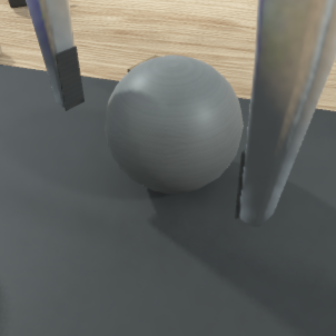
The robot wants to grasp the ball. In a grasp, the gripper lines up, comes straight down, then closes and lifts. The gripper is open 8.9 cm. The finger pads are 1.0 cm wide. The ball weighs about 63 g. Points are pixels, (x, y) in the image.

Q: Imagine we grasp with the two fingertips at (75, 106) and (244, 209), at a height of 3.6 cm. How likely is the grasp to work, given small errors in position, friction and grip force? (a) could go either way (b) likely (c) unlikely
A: c
